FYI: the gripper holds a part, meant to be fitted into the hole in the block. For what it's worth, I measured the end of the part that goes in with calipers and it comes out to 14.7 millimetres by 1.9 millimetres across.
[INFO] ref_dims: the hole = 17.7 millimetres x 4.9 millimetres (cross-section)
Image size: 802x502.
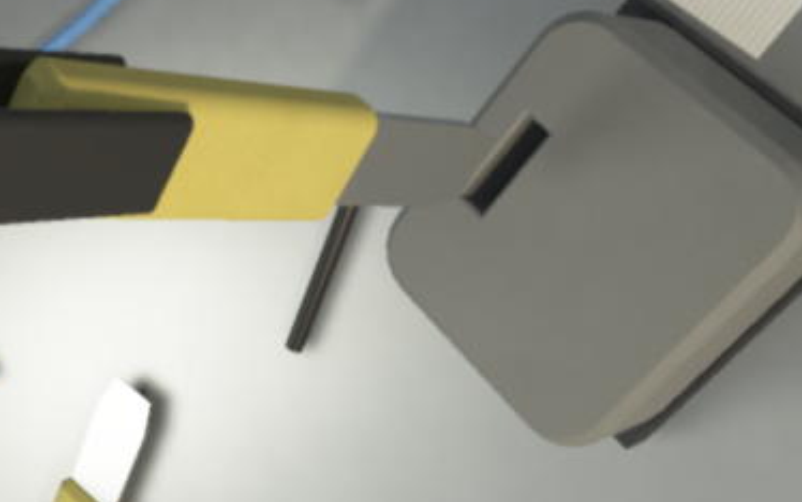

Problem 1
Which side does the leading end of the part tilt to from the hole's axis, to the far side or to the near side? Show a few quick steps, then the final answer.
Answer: If it were straight, the part would be seen about 28° from end-on
It's seen about 34° from end-on
Its back end leans 34 - 28 = 6° to the far side, so its leading end points to the near side
Answer: Near side
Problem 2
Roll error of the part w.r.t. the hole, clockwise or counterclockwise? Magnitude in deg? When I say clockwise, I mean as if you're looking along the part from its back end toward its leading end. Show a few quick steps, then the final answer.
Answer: Across its leading end, its midline runs from [457, 194] to [493, 137]
Matched to the hole, that would run from [455, 192] to [496, 140]
So it's rolled about 7° counterclockwise
Answer: Counterclockwise, 7 degrees
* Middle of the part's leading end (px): [475, 166]
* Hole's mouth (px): [503, 165]
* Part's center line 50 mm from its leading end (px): [251, 152]
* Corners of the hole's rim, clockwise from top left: [526, 113], [549, 133], [480, 215], [460, 195]
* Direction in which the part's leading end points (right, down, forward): [0.77, 0.04, 0.64]
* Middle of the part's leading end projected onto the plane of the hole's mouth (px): [503, 165]
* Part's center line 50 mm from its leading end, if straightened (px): [279, 175]
